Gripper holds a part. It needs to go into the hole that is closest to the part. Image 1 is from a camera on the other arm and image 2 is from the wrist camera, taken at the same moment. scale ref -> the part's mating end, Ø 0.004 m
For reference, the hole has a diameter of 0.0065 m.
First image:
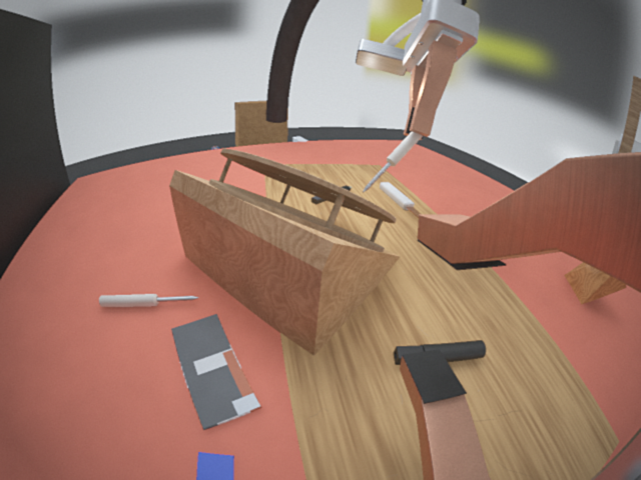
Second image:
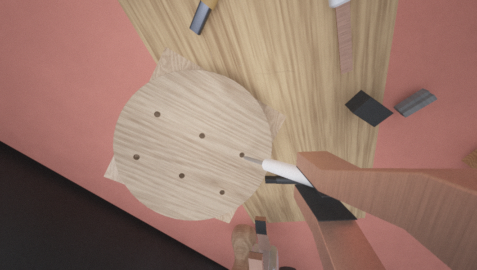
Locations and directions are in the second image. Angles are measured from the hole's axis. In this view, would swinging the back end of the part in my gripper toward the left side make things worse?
No

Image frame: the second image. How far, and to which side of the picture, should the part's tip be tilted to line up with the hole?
21° to the right

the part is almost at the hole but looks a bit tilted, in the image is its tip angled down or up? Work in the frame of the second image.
its tip is angled down.

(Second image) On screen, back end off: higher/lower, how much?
Higher, 5°

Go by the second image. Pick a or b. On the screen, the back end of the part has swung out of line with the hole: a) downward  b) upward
b
